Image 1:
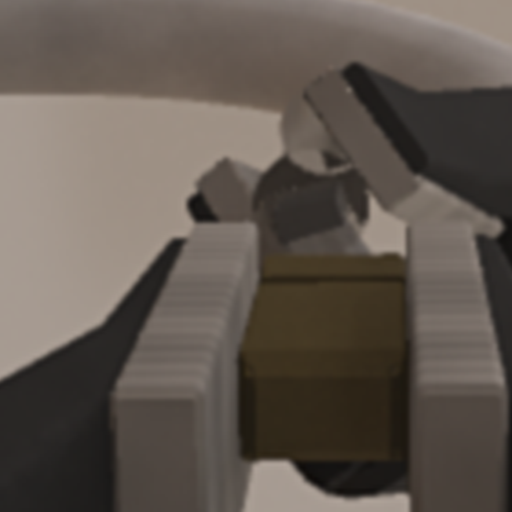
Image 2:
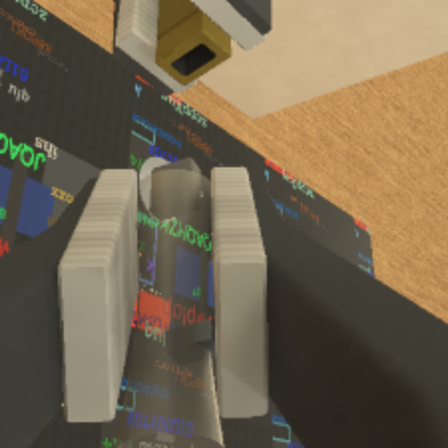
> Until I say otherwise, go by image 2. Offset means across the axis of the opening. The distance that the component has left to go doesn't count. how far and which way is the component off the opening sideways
3.1 mm left
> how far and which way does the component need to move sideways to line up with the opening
3.1 mm right
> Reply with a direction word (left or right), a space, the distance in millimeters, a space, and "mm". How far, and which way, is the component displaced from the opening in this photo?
left 3.1 mm
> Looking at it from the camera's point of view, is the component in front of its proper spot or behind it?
behind
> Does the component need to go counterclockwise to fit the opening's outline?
Yes
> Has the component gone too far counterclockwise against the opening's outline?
No
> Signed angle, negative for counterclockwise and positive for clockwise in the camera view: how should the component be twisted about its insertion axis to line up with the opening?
-17°
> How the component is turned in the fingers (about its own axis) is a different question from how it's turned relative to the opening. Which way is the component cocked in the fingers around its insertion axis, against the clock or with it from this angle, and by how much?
Against the clock, 23°
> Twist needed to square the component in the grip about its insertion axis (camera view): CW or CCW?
CW
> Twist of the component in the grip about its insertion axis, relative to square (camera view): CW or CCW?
CCW
